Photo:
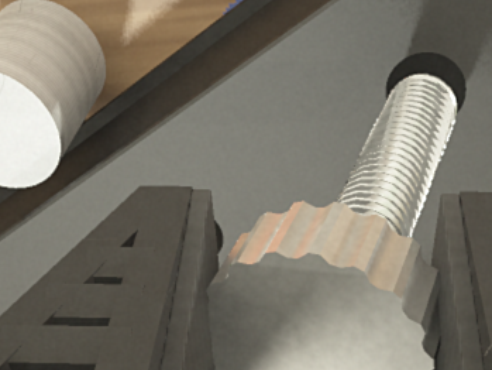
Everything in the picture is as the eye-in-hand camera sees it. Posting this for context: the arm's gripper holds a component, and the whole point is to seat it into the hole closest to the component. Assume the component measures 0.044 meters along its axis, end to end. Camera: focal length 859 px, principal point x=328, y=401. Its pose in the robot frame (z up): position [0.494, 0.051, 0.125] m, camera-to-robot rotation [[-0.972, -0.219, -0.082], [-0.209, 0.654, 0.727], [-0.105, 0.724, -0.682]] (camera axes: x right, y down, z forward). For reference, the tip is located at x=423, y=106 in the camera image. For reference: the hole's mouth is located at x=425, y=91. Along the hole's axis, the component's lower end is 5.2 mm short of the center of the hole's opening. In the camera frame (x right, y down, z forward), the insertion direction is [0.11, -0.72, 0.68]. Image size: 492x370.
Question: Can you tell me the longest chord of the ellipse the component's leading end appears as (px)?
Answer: 67 px
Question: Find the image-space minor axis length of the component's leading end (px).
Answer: 63 px
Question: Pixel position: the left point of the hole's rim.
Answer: x=385, y=90
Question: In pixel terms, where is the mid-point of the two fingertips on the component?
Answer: x=324, y=275
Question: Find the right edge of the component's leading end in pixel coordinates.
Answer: x=456, y=110
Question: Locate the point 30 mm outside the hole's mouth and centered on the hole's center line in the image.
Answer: x=416, y=243
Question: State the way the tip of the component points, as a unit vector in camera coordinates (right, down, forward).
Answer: [0.27, -0.67, 0.69]
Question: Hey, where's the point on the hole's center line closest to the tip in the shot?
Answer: x=424, y=113
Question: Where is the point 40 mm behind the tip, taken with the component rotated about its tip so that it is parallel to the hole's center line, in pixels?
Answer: x=408, y=346
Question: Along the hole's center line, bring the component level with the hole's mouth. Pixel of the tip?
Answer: x=424, y=84
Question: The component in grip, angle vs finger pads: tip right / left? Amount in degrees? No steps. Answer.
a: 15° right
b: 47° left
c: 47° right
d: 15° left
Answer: a
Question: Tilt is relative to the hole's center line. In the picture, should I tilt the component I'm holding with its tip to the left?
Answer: Yes
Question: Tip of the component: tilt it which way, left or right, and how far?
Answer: 10° to the left
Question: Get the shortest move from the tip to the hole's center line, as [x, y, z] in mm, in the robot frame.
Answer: [-0.4, 0.8, 0.0]
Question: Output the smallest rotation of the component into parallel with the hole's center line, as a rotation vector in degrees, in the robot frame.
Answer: [0, -10, 0]
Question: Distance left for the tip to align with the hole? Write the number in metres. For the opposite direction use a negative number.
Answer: -0.0002
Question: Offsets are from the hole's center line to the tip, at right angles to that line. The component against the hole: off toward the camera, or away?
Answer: toward the camera
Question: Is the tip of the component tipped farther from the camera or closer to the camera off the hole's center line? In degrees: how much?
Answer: farther, 3°
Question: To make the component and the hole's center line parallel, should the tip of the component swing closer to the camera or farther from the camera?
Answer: closer
